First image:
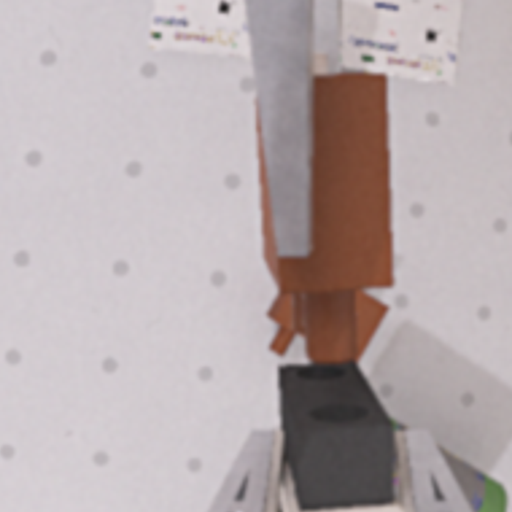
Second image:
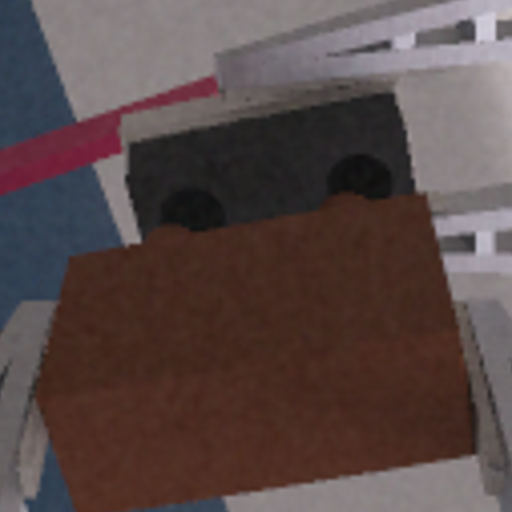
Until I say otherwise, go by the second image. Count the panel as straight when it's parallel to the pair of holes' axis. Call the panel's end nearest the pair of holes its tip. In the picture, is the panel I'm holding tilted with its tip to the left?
No
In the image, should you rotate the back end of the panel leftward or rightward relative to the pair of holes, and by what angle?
Rightward, 2.0°
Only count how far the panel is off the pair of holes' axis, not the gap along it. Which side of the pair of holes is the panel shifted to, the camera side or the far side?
The far side, 0.8 mm.
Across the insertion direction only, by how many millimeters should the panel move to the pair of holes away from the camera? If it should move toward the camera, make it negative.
-0.8 mm
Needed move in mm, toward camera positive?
0.8 mm
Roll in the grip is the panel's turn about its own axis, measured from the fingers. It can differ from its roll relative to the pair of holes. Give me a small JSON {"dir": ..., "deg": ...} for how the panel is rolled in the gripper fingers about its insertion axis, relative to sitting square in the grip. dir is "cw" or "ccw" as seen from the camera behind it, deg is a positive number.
{"dir": "ccw", "deg": 11.2}
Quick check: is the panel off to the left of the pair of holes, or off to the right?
It's off to the left.
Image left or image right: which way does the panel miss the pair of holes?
Image left
